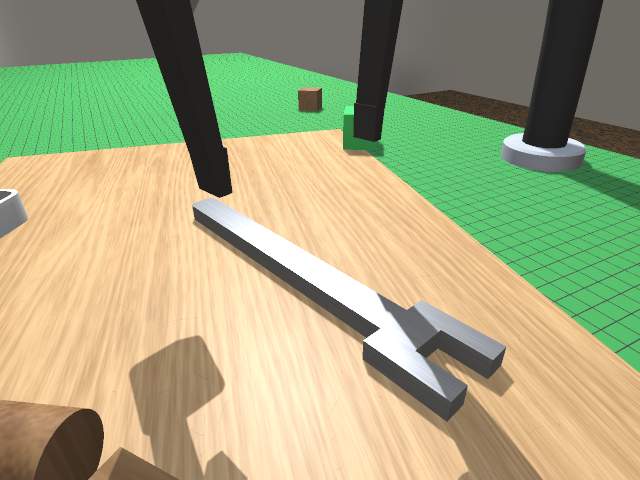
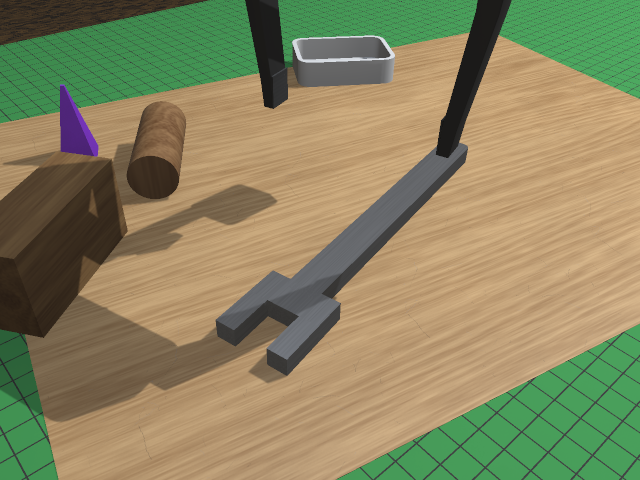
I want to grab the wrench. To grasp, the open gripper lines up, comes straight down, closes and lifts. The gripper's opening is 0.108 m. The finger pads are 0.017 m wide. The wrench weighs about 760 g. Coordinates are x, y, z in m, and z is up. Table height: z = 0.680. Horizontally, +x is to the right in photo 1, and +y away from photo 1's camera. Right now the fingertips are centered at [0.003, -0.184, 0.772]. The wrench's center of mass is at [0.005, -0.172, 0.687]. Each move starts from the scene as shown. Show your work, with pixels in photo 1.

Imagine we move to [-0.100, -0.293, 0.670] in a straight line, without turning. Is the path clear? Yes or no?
Path of the gripper's tip: [303, 160] to [73, 460]
Height above the table: 0.092 m to -0.010 m
After 0.106 m, a finger hits the rod at [50, 406].
Answer: No

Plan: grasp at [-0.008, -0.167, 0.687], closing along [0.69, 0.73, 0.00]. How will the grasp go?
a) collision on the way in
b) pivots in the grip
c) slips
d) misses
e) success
Open fingertips: [227, 307] and [342, 242]
Their height above the table: 0.007 m
Way in: clear.
The fingers overlap it by 0.007 m from their tips.
Width at the pads: 0.023 m
Once gripped, the pads press on it head-on.
Weight: about 760 g
Center of mass: [310, 275], 0.013 m horizontally from the middle of where it's gripped
The pads can hold that.
Answer: e

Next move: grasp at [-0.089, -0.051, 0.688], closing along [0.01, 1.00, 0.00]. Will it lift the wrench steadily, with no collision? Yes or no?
Open fingertips: [196, 229] and [224, 180]
Their height above the table: 0.008 m
Way in: clear.
The fingers overlap it by 0.006 m from their tips.
They meet a corner or a slope.
That's too steep for friction to hold.
Answer: No
